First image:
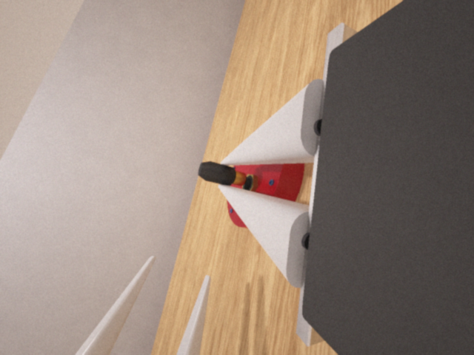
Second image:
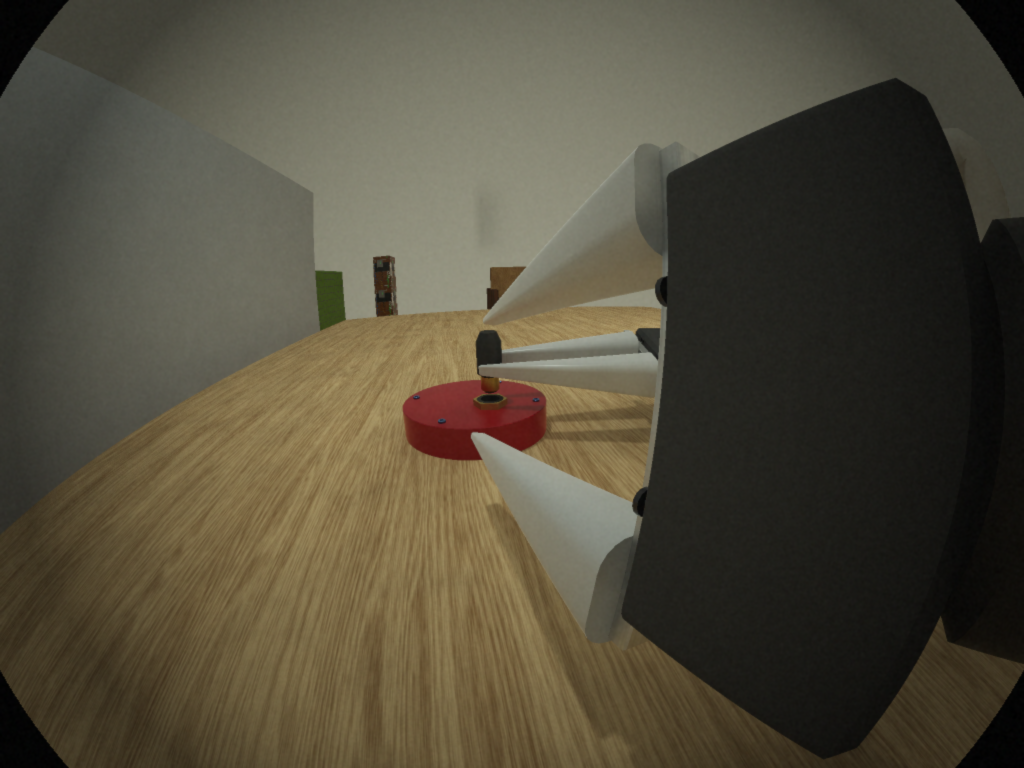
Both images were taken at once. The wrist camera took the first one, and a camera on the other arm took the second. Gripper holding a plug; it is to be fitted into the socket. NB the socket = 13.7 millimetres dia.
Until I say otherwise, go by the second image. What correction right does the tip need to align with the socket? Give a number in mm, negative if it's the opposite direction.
-0.5

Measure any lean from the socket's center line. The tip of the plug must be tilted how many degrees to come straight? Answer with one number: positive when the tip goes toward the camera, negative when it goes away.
+3°

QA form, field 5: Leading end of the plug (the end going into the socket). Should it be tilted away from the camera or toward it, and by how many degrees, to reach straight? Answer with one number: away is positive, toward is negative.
-3°

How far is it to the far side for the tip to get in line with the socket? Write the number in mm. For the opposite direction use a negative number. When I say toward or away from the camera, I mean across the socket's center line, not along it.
-3.7

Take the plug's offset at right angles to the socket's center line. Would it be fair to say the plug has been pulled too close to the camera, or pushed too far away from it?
pushed
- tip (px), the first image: (244, 180)
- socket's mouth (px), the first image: (247, 184)
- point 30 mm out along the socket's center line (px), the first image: (218, 176)
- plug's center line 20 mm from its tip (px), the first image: (225, 175)
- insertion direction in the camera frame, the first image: [0.89, 0.28, 0.37]
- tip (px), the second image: (490, 391)
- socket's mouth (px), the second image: (490, 398)
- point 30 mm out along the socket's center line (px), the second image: (488, 357)
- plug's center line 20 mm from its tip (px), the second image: (489, 364)
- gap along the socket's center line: 4.5 mm
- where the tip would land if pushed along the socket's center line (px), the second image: (490, 396)
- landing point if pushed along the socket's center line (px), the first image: (248, 181)
